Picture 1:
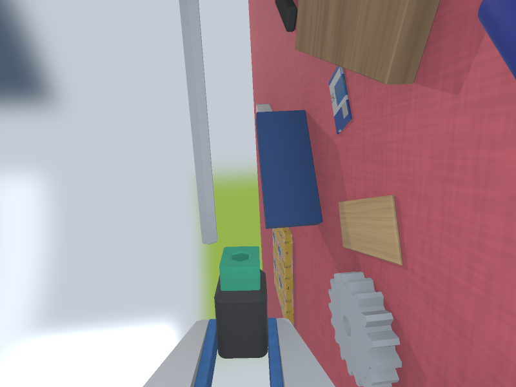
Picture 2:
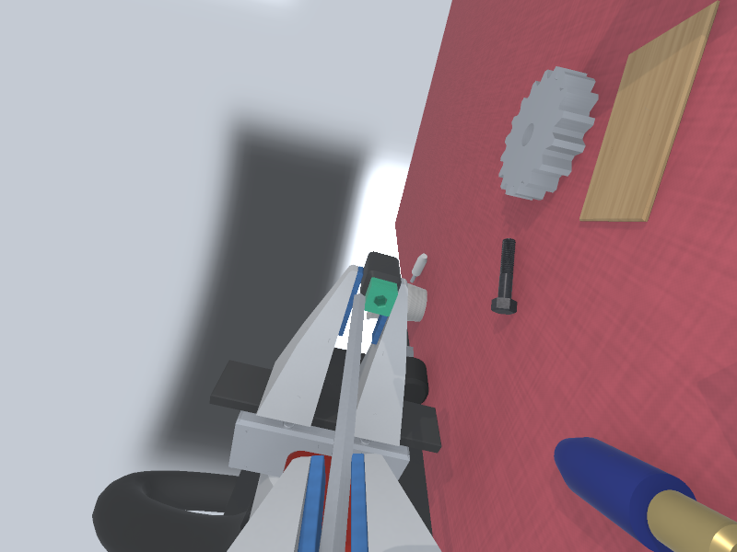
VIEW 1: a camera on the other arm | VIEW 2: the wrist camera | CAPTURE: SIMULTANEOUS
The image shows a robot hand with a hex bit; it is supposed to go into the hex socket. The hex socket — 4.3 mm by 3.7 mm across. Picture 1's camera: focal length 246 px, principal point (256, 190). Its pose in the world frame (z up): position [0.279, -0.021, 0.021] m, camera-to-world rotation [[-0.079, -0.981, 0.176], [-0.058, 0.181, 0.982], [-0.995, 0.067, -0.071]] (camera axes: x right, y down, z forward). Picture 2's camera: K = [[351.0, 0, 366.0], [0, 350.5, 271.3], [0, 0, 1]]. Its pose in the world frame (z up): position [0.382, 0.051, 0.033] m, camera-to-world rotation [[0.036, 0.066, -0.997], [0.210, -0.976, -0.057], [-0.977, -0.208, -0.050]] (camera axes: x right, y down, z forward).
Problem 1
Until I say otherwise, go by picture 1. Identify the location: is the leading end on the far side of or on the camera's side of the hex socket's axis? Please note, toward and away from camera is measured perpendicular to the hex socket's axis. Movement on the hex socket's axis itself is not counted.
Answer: Far side

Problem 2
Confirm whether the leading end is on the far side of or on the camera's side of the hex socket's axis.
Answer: Far side

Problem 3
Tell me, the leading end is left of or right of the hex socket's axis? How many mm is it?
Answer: Left, 7 mm

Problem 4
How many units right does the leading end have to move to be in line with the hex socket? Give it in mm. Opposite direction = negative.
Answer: 7

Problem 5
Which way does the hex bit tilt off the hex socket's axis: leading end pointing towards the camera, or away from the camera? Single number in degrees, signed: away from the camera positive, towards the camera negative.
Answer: -1
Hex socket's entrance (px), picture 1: (240, 255)
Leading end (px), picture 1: (210, 241)
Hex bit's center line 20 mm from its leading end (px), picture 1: (202, 154)
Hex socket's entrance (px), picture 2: (380, 301)
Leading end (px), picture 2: (359, 298)
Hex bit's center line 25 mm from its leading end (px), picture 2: (353, 353)
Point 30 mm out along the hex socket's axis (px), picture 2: (381, 370)
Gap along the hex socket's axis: 3 mm
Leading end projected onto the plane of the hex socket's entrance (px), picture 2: (359, 292)
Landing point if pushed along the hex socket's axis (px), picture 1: (210, 253)

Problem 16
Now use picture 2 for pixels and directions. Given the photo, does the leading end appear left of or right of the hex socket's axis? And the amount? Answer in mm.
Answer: Left, 6 mm
